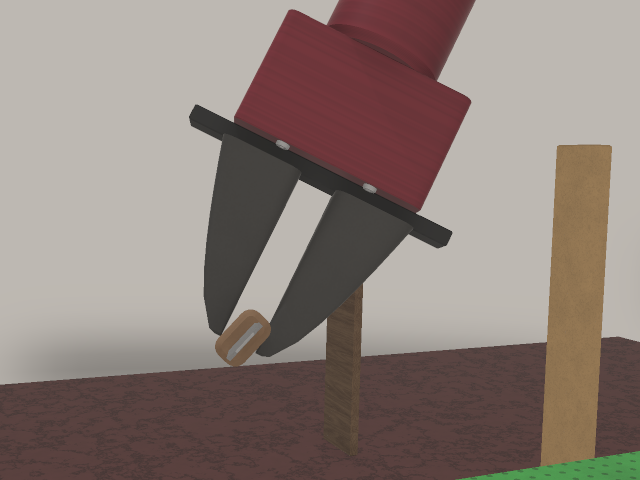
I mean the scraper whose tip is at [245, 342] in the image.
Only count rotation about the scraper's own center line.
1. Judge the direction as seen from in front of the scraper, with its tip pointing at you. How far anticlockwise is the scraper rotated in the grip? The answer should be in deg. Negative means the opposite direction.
-17
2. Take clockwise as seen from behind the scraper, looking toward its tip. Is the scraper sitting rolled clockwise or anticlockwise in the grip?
anticlockwise
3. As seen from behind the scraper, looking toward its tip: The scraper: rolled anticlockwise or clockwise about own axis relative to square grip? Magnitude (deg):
17° anticlockwise
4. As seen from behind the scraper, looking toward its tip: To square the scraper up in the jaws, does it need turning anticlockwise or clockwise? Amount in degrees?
17° clockwise
